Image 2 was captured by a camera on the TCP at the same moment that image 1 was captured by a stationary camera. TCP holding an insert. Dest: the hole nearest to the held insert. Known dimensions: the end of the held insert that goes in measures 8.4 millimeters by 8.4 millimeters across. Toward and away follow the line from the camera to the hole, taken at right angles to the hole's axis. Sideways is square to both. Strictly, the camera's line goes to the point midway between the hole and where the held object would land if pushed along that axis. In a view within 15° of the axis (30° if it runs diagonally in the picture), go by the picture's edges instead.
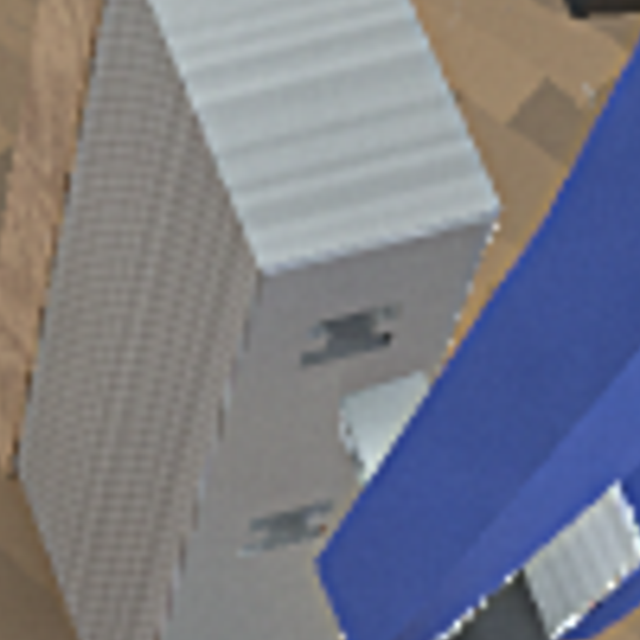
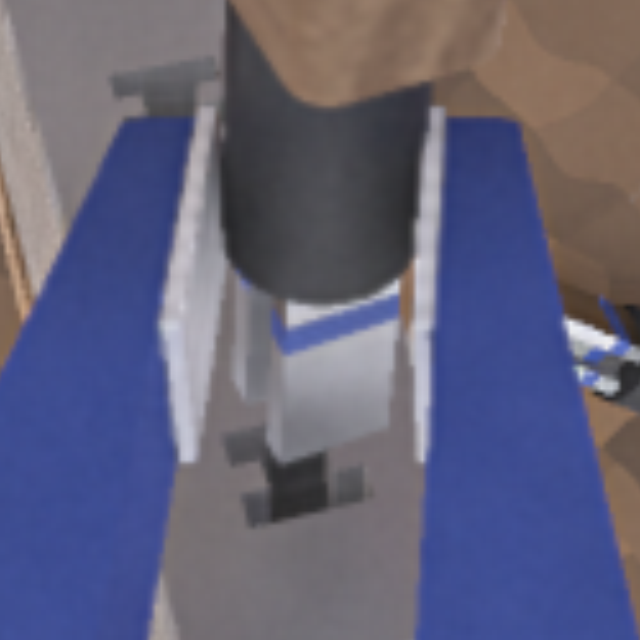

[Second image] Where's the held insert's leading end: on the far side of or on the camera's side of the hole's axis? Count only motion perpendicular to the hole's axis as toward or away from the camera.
camera's side

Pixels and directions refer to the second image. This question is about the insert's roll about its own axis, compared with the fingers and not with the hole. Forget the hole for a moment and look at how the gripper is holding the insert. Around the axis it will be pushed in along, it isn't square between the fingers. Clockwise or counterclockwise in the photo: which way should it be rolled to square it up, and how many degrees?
clockwise, 28 degrees

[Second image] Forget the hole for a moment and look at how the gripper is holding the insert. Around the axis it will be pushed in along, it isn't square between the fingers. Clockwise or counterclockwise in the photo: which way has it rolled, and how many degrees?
counterclockwise, 28 degrees

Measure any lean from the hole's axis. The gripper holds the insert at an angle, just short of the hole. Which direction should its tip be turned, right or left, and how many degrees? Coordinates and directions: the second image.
Right, 4 degrees

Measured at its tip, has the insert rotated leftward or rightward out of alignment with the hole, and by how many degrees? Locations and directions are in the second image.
Leftward, 4°

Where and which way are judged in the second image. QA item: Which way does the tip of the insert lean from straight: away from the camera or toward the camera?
The tip leans 3° away from the camera.

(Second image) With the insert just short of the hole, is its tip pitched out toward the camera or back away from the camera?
Back away from the camera

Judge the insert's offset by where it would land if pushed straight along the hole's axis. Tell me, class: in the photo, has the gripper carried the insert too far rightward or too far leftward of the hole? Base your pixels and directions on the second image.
It has carried it too far rightward.
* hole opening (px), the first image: [350, 335]
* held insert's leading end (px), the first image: [382, 403]
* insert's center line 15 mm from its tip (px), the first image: [432, 535]
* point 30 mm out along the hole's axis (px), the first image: [462, 603]
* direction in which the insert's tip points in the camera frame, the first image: [-0.20, -0.82, 0.54]
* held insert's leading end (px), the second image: [310, 406]
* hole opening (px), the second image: [297, 466]
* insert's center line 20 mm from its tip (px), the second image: [320, 214]
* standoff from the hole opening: 9.0 mm
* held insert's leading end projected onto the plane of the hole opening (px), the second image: [313, 489]
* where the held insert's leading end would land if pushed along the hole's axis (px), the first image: [349, 325]

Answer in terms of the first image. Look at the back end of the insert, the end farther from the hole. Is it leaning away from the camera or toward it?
Toward it

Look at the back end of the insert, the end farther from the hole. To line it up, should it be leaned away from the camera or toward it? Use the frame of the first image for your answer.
Away
